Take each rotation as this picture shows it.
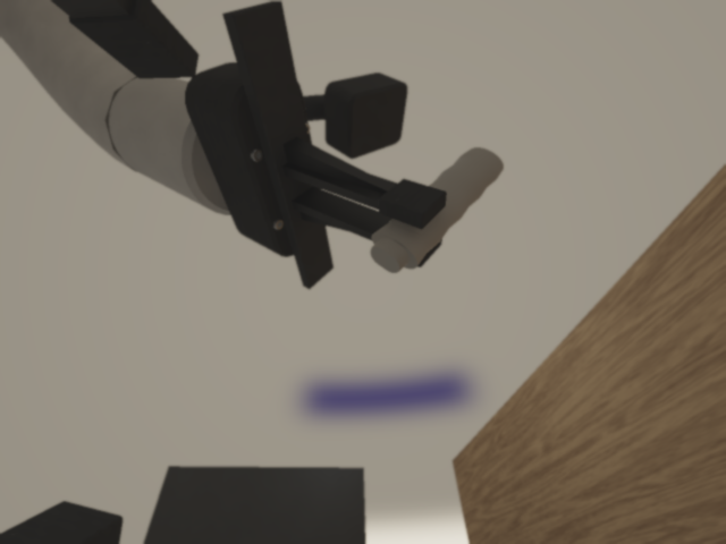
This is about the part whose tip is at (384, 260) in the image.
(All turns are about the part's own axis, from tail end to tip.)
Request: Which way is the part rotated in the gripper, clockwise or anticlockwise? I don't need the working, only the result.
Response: clockwise

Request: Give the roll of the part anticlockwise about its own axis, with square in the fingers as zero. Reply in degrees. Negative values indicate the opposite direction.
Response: -15
